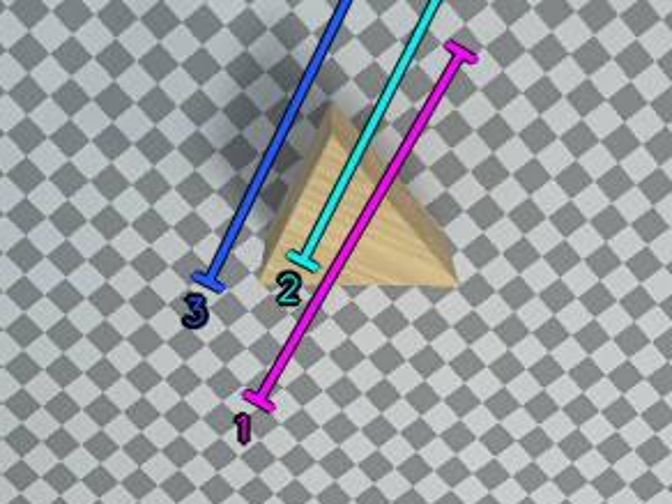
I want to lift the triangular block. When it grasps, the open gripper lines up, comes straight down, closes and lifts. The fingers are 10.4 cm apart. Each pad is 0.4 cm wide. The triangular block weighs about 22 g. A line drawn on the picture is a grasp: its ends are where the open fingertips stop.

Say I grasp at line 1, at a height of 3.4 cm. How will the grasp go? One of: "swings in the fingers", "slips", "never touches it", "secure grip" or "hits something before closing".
secure grip
